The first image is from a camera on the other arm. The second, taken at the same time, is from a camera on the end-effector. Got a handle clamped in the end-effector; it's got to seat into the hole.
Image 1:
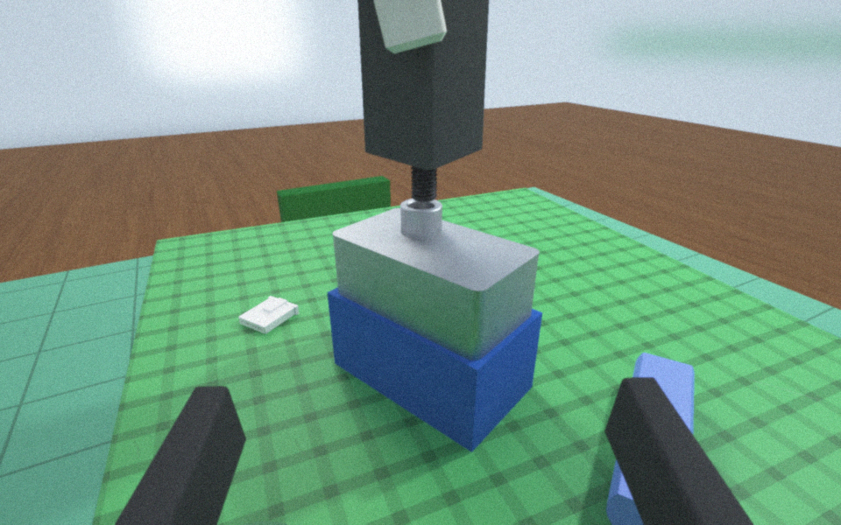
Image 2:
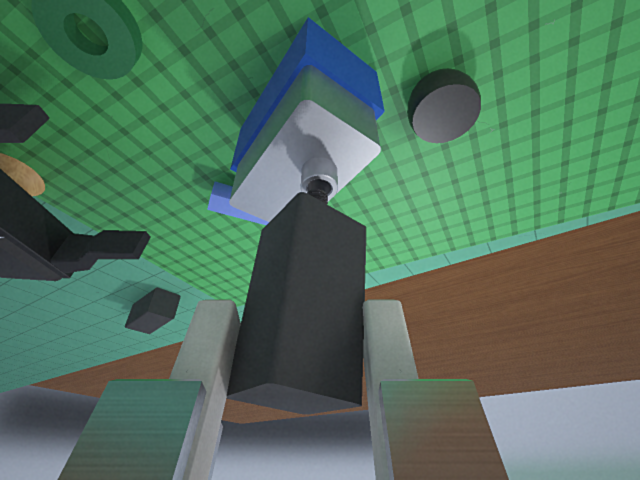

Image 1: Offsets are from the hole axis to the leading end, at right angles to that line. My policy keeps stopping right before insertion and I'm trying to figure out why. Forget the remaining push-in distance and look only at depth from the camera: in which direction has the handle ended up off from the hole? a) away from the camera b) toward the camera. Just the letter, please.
b
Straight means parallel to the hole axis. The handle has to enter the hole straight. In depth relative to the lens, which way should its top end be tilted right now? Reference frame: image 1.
Away from the lens
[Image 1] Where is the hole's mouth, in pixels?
[421, 204]
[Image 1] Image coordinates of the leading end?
[424, 197]
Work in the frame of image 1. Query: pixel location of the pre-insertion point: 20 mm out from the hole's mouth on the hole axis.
[421, 153]
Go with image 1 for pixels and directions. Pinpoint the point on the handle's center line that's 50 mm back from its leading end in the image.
[423, 56]
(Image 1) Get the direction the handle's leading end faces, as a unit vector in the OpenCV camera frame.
[0.01, 0.85, 0.52]
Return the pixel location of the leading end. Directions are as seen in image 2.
[317, 196]
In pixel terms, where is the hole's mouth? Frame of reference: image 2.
[319, 189]
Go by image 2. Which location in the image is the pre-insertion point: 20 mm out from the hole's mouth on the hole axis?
[318, 224]
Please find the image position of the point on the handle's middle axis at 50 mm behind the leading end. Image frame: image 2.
[303, 301]
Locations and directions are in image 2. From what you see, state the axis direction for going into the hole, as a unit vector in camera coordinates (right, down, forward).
[0.00, -0.80, 0.60]
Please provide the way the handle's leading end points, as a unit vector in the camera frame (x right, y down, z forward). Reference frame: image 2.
[0.08, -0.80, 0.60]
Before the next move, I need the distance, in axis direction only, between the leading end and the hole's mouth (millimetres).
3 mm
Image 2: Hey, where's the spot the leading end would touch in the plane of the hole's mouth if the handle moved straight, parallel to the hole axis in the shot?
[317, 191]
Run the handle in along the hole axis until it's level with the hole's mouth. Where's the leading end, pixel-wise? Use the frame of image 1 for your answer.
[424, 205]
